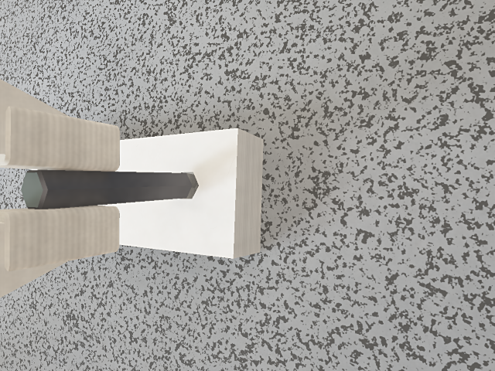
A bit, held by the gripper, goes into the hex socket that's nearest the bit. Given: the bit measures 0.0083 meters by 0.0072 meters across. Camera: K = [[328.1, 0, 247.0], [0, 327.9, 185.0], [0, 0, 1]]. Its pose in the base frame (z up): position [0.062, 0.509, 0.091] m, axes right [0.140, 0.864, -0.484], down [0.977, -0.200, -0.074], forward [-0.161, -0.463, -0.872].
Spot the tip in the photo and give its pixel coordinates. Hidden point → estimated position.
[182, 185]
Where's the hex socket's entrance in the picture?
[186, 185]
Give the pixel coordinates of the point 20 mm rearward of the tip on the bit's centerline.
[125, 187]
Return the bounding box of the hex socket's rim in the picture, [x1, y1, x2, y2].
[175, 171, 198, 199]
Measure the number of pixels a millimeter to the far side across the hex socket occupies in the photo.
2.7
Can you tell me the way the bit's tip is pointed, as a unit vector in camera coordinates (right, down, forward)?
[0.48, -0.02, 0.88]
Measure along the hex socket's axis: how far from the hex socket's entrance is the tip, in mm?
2 mm
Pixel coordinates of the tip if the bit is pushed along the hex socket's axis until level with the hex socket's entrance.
[186, 185]
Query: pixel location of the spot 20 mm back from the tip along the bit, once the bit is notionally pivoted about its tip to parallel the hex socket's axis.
[125, 179]
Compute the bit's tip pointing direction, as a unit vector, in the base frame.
[-0.09, 0.02, -1.00]
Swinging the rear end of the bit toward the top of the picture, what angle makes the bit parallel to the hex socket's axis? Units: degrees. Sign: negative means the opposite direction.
5
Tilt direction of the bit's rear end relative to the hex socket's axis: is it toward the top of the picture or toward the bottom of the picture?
Down
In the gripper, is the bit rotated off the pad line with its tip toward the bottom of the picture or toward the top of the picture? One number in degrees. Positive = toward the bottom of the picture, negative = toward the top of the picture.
-2
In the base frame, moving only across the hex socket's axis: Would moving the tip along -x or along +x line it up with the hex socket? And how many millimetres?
0 mm
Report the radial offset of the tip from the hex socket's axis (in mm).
0
